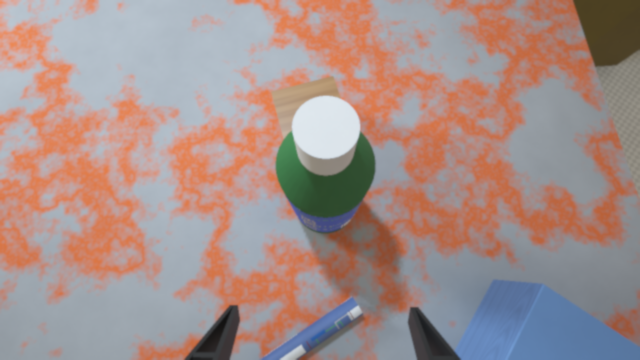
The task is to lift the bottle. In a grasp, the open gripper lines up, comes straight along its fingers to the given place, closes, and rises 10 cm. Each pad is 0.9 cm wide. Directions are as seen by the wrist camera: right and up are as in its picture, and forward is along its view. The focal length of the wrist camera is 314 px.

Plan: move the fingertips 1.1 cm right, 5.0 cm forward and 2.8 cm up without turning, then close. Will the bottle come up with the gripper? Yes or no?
No

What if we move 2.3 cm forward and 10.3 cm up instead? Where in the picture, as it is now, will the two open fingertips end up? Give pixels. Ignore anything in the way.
(250, 90) and (396, 91)

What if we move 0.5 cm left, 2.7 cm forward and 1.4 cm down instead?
(243, 318) and (385, 320)
